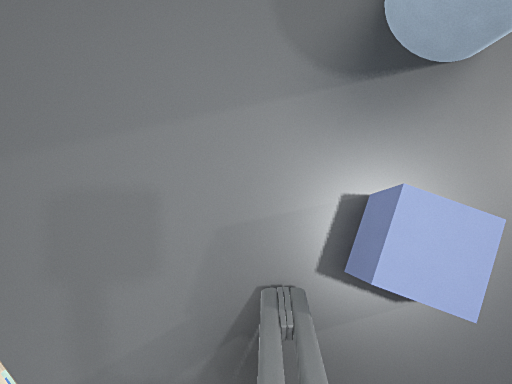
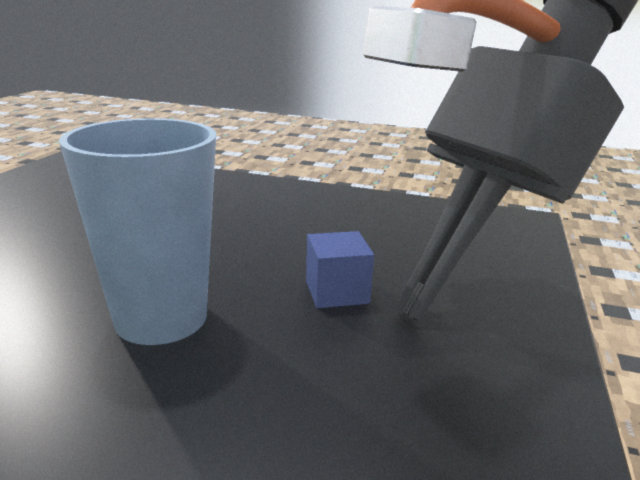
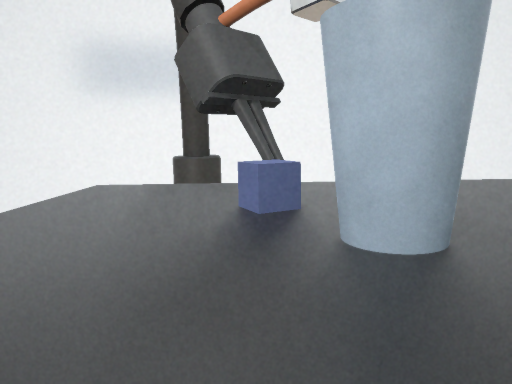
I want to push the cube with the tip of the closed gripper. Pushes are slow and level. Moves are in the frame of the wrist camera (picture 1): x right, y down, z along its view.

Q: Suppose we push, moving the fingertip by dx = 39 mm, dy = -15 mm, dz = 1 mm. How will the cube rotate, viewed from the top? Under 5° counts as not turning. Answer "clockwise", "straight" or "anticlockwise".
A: straight

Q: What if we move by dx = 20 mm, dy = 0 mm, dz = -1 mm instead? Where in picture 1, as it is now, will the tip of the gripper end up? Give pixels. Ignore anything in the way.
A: (330, 293)

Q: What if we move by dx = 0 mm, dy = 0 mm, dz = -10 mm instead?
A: (284, 300)

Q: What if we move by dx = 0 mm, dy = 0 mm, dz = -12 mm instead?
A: (285, 302)
